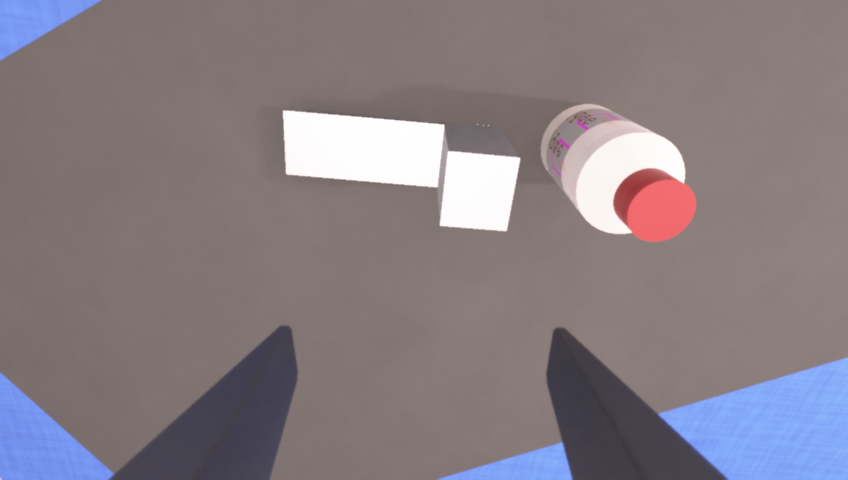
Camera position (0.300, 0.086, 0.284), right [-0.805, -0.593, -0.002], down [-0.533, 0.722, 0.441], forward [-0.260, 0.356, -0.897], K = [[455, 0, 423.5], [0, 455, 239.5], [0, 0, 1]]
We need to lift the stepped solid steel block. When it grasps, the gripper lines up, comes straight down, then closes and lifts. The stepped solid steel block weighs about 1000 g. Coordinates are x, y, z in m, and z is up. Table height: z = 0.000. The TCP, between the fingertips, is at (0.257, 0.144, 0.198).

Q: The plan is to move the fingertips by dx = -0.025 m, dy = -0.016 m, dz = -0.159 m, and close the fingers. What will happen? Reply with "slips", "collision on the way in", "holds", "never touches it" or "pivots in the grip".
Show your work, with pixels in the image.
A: Open fingertips: (422, 165) and (532, 166)
Their height above the table: 0.039 m
Way in: clear.
The fingers overlap it by 0.030 m from their tips.
Width at the pads: 0.036 m
Once gripped, the pads press on it head-on.
Weight: about 1000 g
Center of mass: (438, 164), 0.019 m horizontally from the middle of where it's gripped
The pads can hold that.
Answer: holds
